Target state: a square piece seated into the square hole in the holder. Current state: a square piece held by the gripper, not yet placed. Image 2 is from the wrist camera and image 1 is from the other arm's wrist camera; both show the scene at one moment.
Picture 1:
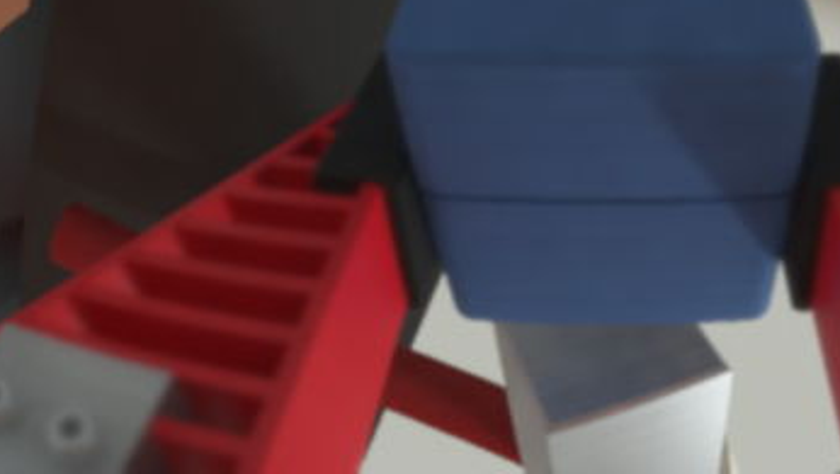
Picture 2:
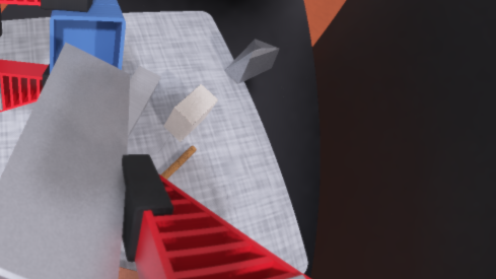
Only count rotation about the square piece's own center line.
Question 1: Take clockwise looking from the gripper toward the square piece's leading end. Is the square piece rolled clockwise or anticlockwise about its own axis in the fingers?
clockwise
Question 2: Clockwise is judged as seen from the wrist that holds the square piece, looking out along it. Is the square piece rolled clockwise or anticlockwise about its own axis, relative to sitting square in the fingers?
clockwise
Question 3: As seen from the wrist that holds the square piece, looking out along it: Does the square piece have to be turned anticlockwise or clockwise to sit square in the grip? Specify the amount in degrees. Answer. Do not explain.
anticlockwise, 23.2°
